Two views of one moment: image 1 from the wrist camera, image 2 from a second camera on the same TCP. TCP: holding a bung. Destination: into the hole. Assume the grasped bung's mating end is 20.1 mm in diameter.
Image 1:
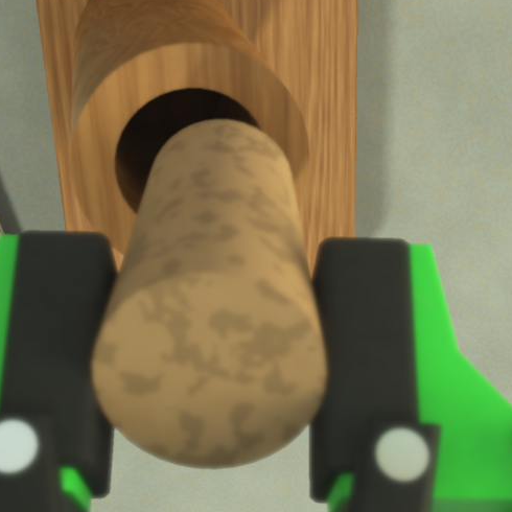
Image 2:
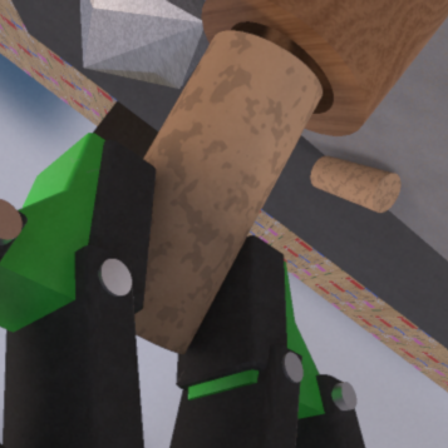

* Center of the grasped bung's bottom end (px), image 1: [221, 188]
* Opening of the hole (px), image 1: [192, 163]
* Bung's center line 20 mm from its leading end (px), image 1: [217, 255]
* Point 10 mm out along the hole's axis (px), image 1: [200, 189]
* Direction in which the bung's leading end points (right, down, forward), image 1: [0.01, -0.47, 0.88]
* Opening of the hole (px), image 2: [279, 70]
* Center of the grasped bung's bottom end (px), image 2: [266, 69]
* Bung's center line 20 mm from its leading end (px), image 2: [203, 183]
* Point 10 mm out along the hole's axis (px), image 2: [241, 119]
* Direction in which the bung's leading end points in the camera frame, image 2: [0.48, -0.87, -0.07]
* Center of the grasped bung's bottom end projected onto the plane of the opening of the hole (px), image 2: [278, 54]
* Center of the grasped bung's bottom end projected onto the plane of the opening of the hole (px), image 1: [218, 181]

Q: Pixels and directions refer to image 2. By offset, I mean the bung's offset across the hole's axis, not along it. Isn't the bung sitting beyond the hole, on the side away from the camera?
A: No

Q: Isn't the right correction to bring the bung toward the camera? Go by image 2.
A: No

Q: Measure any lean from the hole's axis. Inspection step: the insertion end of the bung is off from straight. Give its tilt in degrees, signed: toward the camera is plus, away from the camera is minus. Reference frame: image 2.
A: 2.4°

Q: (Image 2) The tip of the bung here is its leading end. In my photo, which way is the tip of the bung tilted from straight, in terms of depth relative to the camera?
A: Toward the camera

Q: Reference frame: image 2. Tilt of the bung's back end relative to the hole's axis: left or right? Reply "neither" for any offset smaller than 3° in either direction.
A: Right

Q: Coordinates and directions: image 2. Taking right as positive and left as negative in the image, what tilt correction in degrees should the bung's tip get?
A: 9.0°

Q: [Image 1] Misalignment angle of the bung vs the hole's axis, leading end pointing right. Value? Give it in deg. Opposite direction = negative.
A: 9.3
